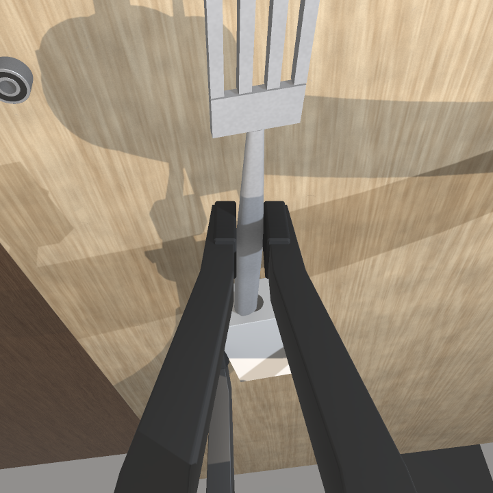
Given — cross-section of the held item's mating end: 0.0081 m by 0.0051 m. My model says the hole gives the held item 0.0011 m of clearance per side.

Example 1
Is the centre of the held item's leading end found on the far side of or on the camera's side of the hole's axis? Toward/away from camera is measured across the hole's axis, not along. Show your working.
Leading end at (245, 311), hole at (249, 303)
Gap along the axis ≈ 0.5 mm
Pushed straight in, it lands at (245, 312)
Its miss has a component of 7.0 px towards the camera
Scale that way ≈ 2.47 px/mm
Offset = 7.0 / 2.47 = 2.8 mm
=> camera's side
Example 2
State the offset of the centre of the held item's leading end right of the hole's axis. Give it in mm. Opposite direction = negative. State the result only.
-2.5
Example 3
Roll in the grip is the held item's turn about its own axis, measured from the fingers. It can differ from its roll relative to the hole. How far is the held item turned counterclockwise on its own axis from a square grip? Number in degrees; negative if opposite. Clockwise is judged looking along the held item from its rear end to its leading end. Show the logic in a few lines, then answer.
Across its leading end, its midline runs from (238, 313) to (251, 310)
Square in the fingers, that would run from (238, 311) to (251, 311)
So it's rolled about 14° counterclockwise
=> +14
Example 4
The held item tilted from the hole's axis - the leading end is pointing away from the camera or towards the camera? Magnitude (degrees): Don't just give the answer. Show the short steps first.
Leading end at (245, 311)
50 mm back along its center line: (249, 239)
If it were straight, that would be at (220, 239)
The difference has a component of 8.4 px towards the camera
At about 2.98 px/mm, that's 8.4 / 2.98 = 2.8 mm
Its rear end leans asin(2.8 / 50) = 3° that way, so its leading end points away from the camera
=> away, 3°
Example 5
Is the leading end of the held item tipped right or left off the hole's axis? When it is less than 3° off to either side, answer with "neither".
left
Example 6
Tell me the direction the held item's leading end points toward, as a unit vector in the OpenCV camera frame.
[-0.02, 0.51, 0.86]
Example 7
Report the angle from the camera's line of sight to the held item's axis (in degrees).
24°
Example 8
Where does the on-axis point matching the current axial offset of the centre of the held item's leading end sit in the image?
(249, 302)
